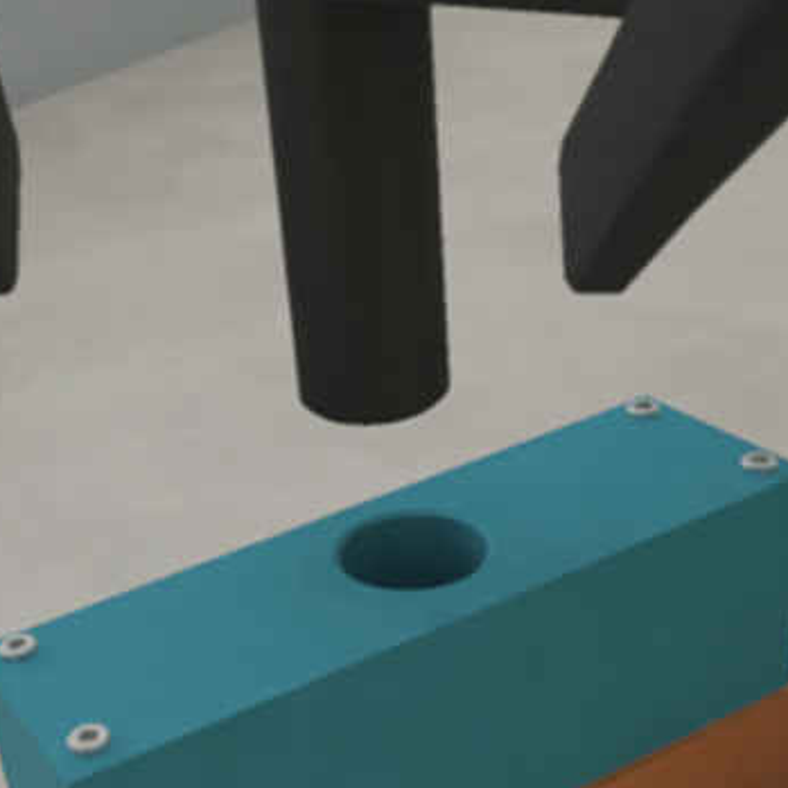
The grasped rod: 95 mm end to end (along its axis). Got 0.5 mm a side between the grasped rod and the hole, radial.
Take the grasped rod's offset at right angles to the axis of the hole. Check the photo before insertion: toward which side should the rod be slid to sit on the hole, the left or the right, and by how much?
The right, 4 mm

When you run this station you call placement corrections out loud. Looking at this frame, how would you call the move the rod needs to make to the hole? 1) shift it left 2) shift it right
2
